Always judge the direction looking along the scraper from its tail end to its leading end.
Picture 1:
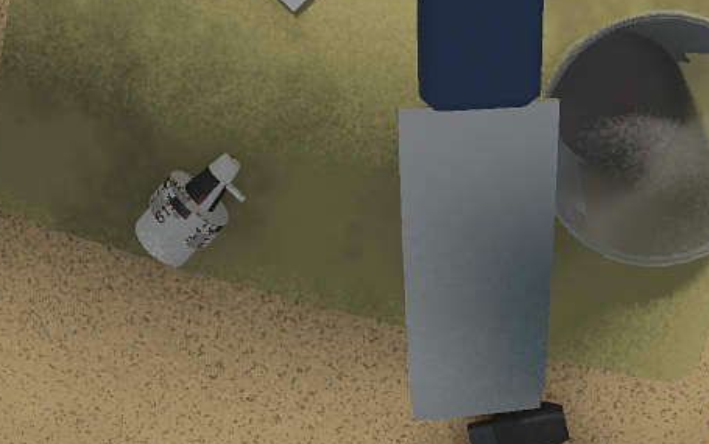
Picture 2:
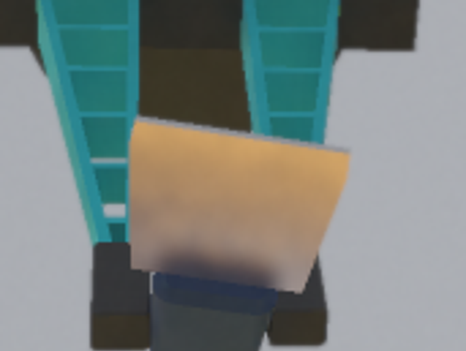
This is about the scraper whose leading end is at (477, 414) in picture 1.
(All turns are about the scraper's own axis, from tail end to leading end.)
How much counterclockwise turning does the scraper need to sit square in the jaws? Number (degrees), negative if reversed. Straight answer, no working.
-9.4

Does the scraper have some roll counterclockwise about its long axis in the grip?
yes
